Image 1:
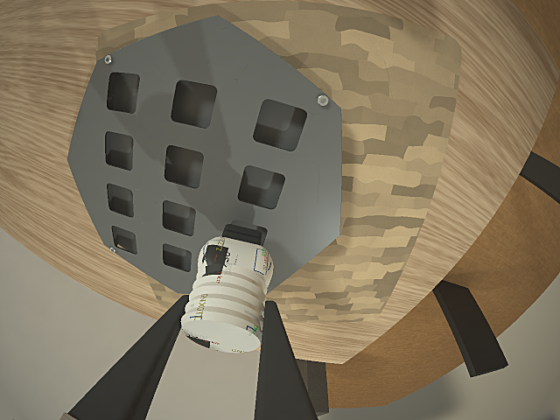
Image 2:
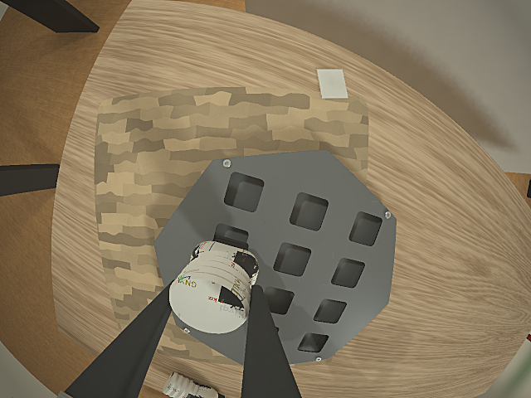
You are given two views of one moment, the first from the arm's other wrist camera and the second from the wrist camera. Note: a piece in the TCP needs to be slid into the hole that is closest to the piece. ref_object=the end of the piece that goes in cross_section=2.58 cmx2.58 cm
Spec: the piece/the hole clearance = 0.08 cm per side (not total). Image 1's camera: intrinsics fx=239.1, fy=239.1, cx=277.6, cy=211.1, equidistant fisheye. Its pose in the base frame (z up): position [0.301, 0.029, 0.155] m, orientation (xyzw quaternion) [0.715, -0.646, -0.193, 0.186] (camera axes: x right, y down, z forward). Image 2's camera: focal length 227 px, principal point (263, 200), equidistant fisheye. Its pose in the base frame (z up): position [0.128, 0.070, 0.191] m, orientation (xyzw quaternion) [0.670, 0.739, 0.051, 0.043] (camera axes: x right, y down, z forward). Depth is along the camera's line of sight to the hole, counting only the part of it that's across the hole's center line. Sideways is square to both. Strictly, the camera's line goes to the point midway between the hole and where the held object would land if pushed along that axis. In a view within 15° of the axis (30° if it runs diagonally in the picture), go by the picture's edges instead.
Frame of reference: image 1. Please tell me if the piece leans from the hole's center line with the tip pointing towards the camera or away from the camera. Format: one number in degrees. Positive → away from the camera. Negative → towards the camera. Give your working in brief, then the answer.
If it were straight, the piece would be seen about 39° from end-on
It's seen about 39° from end-on
Its rear end leans 39 - 39 = 0°
Final answer: 0
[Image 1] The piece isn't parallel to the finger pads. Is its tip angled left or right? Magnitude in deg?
0°
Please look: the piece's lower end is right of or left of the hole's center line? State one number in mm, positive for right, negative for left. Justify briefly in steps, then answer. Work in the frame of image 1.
Tip at (241, 240), hole at (246, 238)
Gap along the axis ≈ 11.0 mm
Pushed straight in, it lands at (243, 231)
Its miss has a component of 4.4 px left
Scale that way ≈ 1.33 px/mm
Offset = 4.4 / 1.33 = 3.3 mm
Final answer: -3.3
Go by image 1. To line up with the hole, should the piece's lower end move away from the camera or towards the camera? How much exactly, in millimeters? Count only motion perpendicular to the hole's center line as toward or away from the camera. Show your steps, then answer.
Image 1: tip at (241, 240), hole at (246, 238)
Image 2: tip at (229, 253), hole at (229, 242)
Let g be the gap along the axis, d the offset away from image 1's camera, and s the offset to the right in image 1
s ≈ -3.3 mm
In image 1 it looks 2.8 mm out along the axis: 0.62 g + 0.78 d + 0.01 s = 2.8
In image 2 it looks 8.1 mm out along the axis: 0.34 g - 0.93 d + 0.15 s = 8.1
Solving: g = 11.1 mm, d = -5.2 mm
Final answer: Away, 5.2 mm
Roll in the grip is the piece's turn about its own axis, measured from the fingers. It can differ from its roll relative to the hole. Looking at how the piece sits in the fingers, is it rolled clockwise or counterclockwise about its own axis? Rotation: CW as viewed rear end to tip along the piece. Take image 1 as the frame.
Clockwise
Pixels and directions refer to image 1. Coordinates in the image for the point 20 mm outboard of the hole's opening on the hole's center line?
(242, 255)
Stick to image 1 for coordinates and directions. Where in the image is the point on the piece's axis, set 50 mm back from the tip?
(228, 296)
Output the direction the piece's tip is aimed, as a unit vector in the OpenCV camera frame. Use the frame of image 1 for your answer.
[0.02, -0.52, 0.85]
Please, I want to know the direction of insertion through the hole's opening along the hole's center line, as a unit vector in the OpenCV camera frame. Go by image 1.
[0.04, -0.51, 0.86]
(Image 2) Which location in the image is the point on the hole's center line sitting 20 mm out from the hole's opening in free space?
(225, 250)
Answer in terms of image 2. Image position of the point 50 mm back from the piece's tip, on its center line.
(216, 283)
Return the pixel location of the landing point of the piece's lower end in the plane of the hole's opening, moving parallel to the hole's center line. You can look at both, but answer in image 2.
(231, 248)
